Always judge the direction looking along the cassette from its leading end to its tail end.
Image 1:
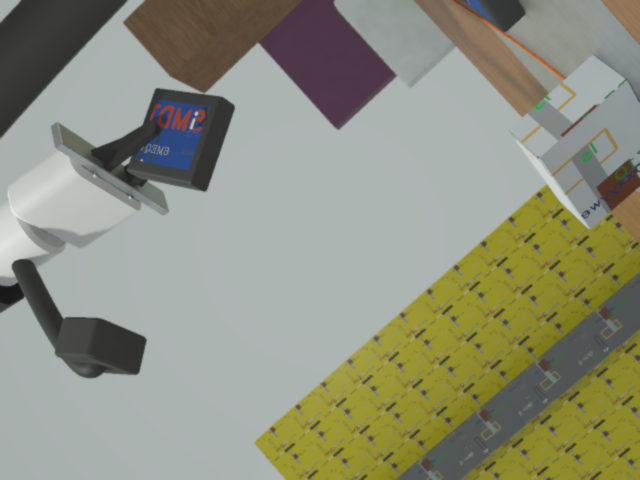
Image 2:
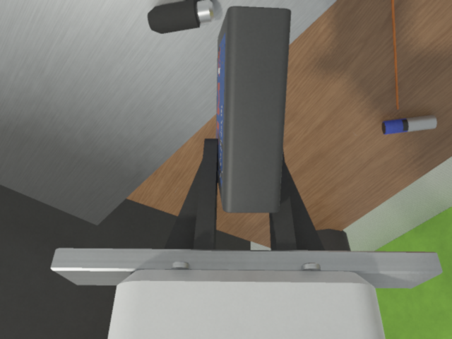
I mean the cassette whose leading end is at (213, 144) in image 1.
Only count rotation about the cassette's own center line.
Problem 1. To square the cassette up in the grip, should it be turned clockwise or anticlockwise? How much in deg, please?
5° clockwise

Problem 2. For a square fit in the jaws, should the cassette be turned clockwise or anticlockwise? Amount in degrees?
5° clockwise
